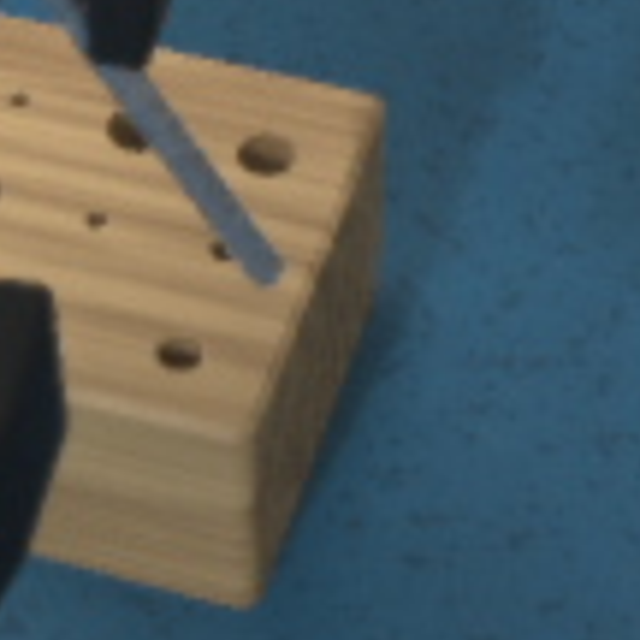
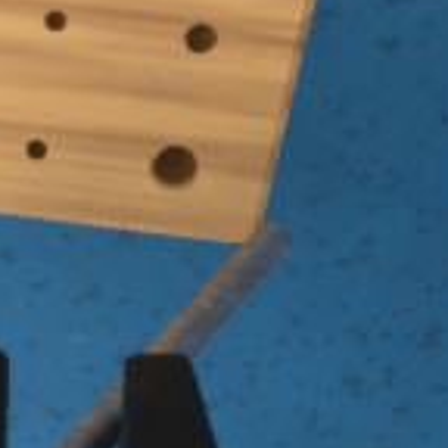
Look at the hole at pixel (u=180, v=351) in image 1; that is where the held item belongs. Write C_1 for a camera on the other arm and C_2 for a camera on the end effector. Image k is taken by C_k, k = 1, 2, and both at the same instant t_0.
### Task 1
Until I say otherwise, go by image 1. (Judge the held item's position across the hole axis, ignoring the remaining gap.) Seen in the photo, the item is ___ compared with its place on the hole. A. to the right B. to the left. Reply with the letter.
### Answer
A
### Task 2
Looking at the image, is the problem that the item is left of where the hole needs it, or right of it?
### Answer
It's right of it.
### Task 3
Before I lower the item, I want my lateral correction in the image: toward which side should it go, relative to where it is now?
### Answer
The left.
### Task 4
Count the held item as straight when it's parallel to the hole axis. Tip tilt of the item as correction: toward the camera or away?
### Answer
As correction, the tip should be tilted 5° away from the camera.
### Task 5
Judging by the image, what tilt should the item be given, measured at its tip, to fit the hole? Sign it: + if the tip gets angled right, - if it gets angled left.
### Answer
-27°
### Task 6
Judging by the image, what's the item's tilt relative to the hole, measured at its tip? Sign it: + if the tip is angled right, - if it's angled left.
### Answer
27°
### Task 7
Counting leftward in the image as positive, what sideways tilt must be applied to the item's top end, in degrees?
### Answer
-27°
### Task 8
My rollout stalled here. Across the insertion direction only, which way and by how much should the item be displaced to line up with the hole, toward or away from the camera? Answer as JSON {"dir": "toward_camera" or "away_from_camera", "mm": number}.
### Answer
{"dir": "away_from_camera", "mm": 2.7}
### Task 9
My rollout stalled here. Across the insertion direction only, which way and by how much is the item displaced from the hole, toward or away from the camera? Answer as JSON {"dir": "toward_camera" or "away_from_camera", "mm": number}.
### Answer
{"dir": "toward_camera", "mm": 2.7}
